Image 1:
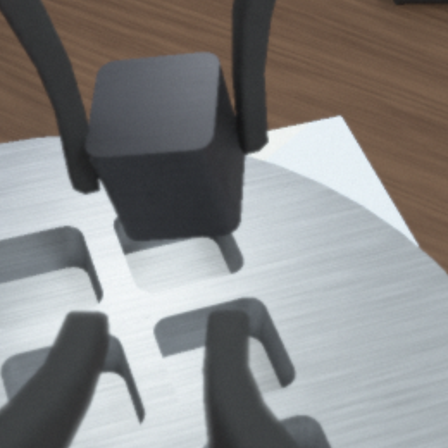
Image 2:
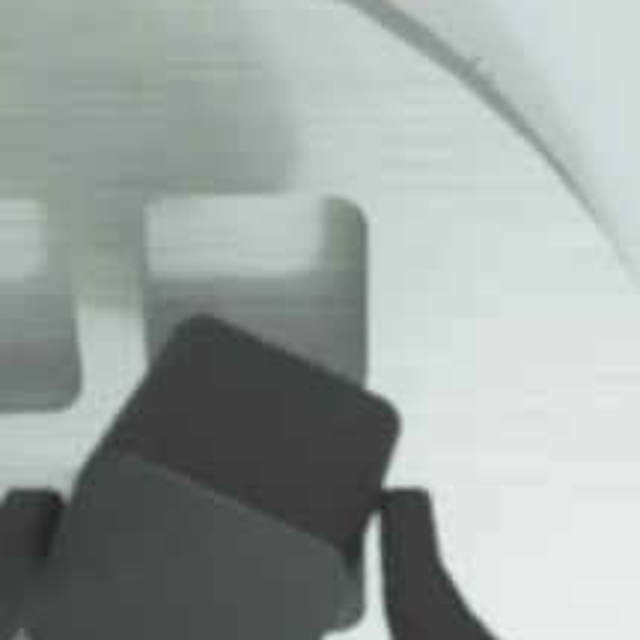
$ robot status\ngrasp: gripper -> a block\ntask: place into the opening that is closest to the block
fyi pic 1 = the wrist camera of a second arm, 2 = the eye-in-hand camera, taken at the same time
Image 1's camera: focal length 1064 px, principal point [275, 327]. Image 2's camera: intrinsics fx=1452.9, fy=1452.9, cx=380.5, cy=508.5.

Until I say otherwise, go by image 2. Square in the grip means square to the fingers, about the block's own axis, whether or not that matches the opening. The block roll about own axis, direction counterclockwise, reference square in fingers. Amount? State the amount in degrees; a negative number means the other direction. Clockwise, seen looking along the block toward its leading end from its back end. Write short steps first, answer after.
Across its leading end, its midline runs from [146, 401] to [367, 503]
Square in the fingers, that would run from [140, 441] to [376, 464]
So it's rolled about 23° clockwise
Final answer: -23

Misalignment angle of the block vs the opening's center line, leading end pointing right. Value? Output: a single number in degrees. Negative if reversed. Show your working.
Leading end at [257, 452]
20 mm back along its center line: [203, 561]
If it were straight, that would be at [256, 557]
The difference has a component of 52.5 px left
At about 11.02 px/mm, that's 52.5 / 11.02 = 4.8 mm
Its back end leans asin(4.8 / 20) = 14° that way, so its leading end points right
Final answer: +14

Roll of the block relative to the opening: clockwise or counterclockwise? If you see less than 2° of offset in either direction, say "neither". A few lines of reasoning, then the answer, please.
Across its leading end, its midline runs from [146, 401] to [367, 503]
Matched to the opening, that would run from [140, 441] to [376, 464]
So it's rolled about 23° clockwise
Final answer: Clockwise

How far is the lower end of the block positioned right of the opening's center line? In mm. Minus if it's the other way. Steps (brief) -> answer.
Leading end at [257, 452], opening at [255, 306]
Gap along the axis ≈ 23.0 mm
Pushed straight in, it lands at [258, 358]
Its miss has a component of 3.8 px right
Scale that way ≈ 8.71 px/mm
Offset = 3.8 / 8.71 = 0.4 mm
Final answer: +0.4

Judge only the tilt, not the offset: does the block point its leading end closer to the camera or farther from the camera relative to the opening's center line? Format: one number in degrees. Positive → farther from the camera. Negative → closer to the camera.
-2

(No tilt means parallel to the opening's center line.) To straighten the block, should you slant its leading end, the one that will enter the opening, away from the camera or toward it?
away

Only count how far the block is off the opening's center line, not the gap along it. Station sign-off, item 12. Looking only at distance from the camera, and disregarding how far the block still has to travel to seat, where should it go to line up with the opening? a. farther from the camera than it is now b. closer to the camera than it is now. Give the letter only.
b

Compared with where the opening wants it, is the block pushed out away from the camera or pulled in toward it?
Pushed out

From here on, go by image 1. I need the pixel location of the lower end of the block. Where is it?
[185, 191]

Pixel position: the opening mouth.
[178, 242]

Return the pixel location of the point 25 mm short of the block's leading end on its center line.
[156, 111]

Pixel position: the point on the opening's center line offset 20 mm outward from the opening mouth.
[176, 180]

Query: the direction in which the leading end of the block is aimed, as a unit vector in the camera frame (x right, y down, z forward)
[0.16, 0.51, 0.84]

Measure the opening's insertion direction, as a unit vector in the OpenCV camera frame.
[-0.06, 0.61, 0.79]

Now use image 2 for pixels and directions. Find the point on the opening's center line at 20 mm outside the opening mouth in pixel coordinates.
[254, 383]

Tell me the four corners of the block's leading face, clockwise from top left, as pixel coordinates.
[184, 301], [415, 410], [323, 589], [111, 492]

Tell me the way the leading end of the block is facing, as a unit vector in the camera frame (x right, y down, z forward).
[0.17, -0.53, 0.83]

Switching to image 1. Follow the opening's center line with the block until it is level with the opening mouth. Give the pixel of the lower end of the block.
[186, 262]

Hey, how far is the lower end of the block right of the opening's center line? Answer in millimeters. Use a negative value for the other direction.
+2.0

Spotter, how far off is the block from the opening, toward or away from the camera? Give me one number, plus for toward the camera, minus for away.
+6.2 mm

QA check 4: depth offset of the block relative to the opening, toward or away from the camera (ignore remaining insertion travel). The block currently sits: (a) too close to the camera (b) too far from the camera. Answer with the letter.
a
